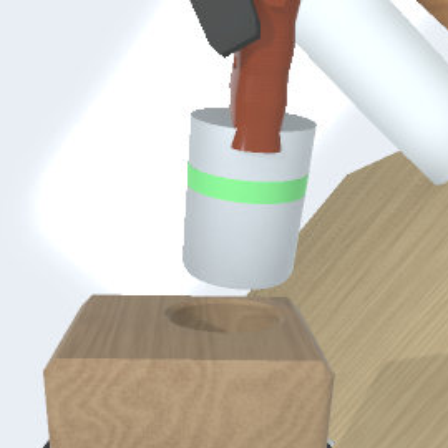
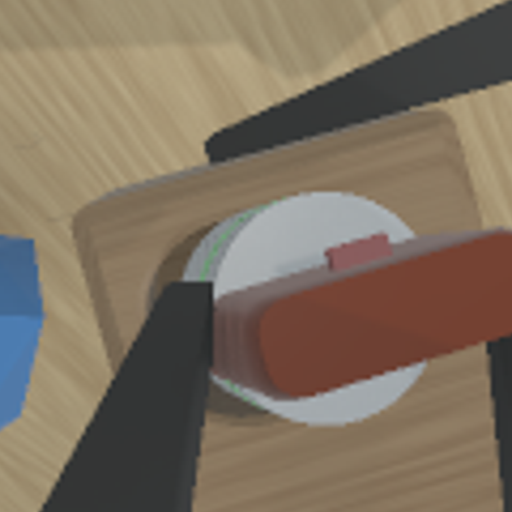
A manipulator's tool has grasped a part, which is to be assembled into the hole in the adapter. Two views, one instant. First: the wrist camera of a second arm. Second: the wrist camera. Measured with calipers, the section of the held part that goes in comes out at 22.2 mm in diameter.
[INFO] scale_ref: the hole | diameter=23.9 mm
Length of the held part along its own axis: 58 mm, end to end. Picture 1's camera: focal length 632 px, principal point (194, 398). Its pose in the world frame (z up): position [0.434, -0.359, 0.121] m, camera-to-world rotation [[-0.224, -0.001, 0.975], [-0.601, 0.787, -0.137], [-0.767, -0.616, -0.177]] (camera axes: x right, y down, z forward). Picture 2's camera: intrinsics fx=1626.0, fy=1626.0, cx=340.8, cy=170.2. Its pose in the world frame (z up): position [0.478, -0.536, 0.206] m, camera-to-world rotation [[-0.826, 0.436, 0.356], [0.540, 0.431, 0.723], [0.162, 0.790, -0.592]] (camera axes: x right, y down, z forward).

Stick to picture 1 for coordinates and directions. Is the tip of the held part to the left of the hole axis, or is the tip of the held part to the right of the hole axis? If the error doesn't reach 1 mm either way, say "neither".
Right
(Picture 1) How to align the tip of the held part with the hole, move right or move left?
Left
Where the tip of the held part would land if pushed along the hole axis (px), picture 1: (234, 319)
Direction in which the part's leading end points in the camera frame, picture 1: [-0.07, 0.83, 0.55]
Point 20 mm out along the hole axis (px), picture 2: (247, 341)
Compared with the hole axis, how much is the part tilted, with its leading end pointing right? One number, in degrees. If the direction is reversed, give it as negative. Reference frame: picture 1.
-4
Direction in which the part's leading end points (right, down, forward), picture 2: [-0.21, 0.07, 0.97]
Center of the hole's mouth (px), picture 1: (224, 313)
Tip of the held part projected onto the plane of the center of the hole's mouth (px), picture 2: (274, 294)
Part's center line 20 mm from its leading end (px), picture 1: (248, 165)
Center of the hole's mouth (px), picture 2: (245, 318)
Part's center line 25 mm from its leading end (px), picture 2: (321, 307)
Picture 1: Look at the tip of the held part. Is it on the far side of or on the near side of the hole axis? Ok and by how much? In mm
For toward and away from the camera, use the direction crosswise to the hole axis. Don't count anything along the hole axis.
3.9 mm to the near side
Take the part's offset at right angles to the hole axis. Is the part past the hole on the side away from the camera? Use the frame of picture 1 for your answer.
No
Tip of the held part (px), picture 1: (236, 268)
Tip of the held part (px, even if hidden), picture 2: (276, 304)
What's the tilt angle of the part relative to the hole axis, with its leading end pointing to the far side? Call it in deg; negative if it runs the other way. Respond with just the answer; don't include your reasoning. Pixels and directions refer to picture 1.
9
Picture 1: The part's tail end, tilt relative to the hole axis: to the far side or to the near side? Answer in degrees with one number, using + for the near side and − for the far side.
9
